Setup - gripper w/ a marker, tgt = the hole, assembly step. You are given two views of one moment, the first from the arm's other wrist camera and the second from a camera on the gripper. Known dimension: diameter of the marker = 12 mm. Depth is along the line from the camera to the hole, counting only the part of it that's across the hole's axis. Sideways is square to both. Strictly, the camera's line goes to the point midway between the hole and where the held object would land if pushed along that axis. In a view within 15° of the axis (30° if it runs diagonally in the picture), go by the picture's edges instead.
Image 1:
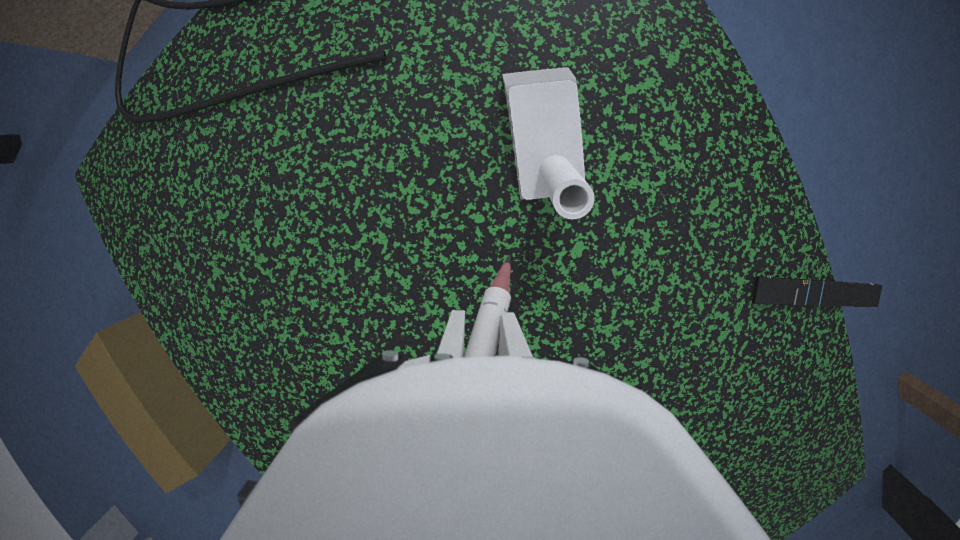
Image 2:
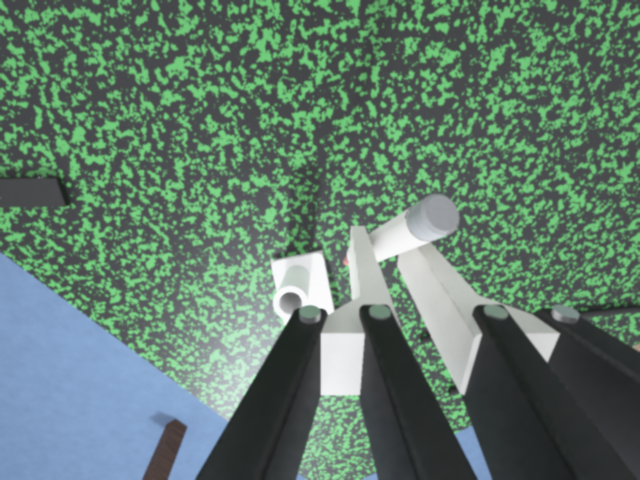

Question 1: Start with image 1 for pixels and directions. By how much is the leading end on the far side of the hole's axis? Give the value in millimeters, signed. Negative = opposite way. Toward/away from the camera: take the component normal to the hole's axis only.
12.7
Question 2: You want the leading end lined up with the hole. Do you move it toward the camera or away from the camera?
toward
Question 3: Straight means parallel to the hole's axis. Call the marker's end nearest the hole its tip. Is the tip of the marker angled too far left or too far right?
Too far right
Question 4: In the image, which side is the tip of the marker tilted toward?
Right
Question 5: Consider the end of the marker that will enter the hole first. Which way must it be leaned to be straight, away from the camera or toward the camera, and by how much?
Away from the camera, 15°
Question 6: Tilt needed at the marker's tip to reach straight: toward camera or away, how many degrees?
Away, 15°
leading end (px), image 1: (509, 255)
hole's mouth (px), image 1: (573, 199)
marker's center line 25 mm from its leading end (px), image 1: (497, 294)
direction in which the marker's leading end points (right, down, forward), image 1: [0.25, -0.72, 0.64]
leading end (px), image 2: (342, 263)
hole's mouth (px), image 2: (290, 303)
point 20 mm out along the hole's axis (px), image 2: (286, 316)
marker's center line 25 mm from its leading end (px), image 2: (358, 255)
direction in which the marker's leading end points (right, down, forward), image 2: [-0.23, 0.23, 0.95]
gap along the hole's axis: 10.9 mm
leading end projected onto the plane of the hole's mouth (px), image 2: (341, 259)
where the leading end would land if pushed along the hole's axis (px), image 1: (508, 246)
